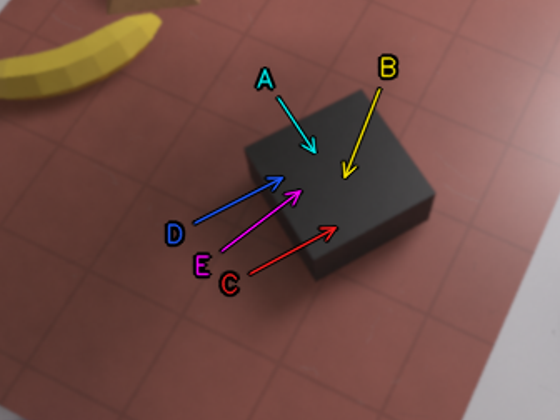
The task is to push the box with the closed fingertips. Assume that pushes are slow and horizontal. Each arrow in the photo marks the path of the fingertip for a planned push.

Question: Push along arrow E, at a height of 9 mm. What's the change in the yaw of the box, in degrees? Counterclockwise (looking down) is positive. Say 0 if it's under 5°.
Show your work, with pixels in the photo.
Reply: The push goes from [221, 251] to [299, 191].
In the photo, it goes mostly right.
The center of mass is at [338, 184]. Projected to the push's height, it's at [338, 191].
The push's line passes above the center of mass.
Pushing right, above the center of mass, turns it clockwise.
Answer: -8
